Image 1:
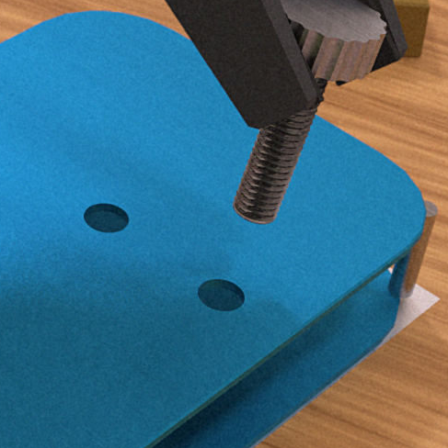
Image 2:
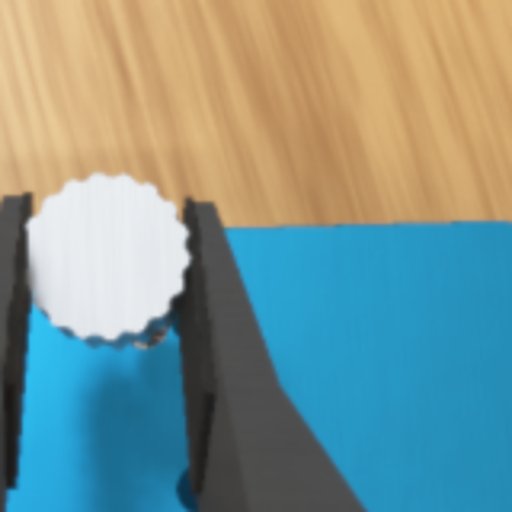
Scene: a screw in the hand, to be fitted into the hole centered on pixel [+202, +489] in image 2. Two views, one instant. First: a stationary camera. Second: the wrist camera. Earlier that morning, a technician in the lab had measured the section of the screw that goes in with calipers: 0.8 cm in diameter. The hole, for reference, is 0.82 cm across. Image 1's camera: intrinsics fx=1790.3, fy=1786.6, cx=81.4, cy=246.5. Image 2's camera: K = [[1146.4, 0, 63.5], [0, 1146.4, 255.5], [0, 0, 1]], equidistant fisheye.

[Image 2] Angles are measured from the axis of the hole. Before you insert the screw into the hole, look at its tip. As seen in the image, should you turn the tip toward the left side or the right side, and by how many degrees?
The left side, 10.2 degrees

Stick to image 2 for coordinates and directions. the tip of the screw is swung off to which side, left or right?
right

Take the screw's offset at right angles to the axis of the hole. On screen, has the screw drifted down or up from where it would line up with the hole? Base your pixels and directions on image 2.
Up

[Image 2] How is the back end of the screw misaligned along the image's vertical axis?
Tilted up

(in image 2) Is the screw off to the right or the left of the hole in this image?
The left

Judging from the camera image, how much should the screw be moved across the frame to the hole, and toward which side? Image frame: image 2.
9.6 mm toward the right

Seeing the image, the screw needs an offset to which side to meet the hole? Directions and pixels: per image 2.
The right
